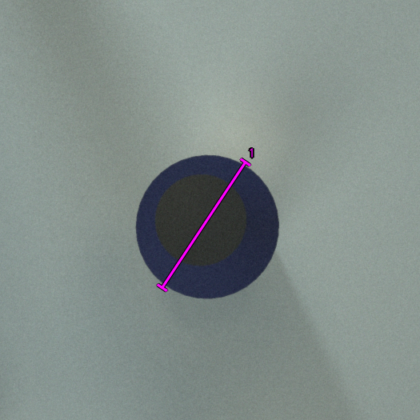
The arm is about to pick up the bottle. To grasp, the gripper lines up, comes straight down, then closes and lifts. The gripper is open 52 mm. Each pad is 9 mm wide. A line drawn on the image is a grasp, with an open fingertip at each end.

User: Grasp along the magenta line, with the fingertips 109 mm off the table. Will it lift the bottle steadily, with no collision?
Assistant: Yes.
